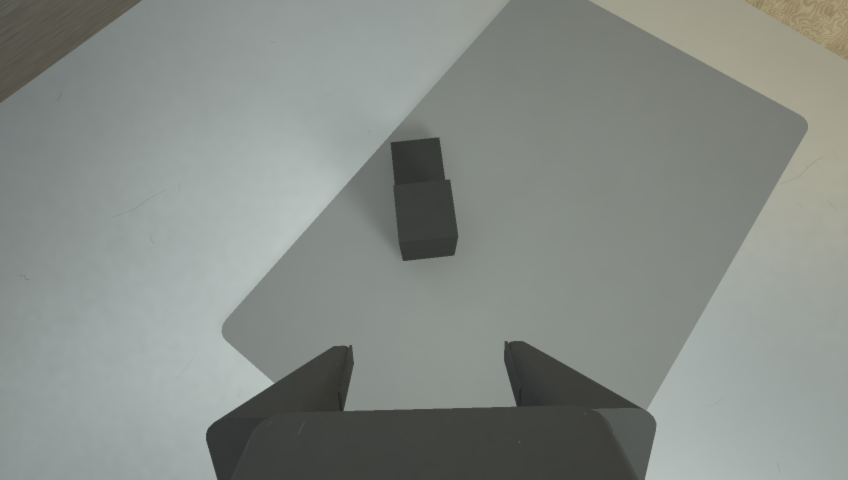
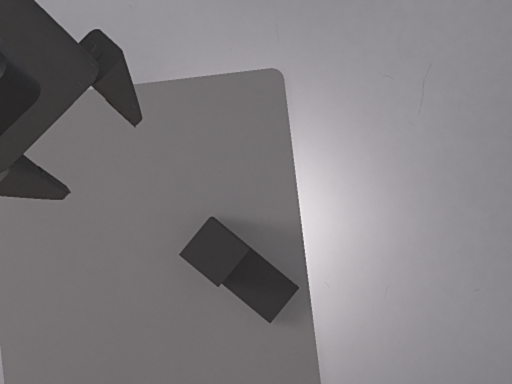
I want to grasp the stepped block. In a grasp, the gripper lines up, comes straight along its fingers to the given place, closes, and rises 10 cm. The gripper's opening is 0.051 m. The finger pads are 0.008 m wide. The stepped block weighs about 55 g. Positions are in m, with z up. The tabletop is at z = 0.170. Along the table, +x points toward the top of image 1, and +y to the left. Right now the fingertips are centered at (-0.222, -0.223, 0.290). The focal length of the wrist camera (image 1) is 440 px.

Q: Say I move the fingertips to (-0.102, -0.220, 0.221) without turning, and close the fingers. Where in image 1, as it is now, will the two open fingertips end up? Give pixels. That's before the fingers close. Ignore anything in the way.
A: (377, 144) and (466, 142)

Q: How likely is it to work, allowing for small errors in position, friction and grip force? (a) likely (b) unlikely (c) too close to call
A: b
